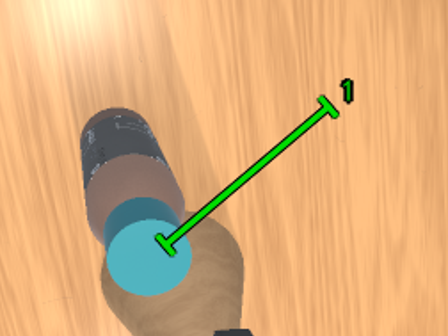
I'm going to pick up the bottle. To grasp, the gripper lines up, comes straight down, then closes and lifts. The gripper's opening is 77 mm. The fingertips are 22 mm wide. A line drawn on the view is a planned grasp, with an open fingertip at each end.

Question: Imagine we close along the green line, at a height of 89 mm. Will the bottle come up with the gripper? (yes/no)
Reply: no
